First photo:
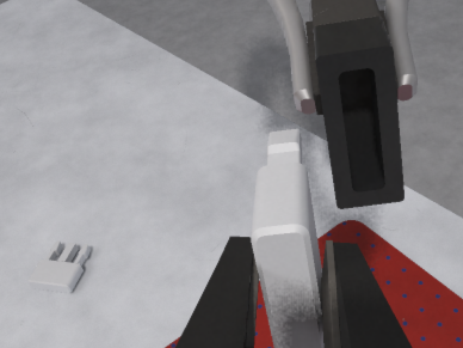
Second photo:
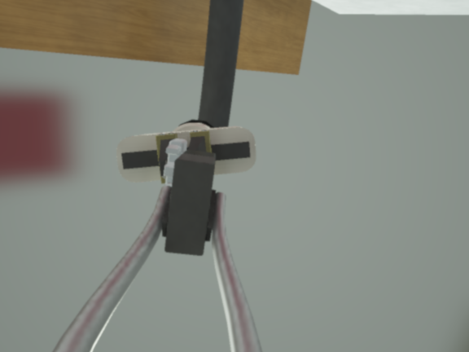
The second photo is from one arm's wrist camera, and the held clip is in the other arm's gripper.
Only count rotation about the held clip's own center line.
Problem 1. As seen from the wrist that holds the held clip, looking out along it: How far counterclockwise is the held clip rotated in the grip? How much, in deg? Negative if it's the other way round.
12
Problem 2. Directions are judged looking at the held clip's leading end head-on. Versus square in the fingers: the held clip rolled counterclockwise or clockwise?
clockwise
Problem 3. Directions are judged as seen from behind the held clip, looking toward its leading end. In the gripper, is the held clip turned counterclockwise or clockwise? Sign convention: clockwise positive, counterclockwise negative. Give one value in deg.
-12
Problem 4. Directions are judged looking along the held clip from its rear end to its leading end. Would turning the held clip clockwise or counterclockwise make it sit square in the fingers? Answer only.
clockwise
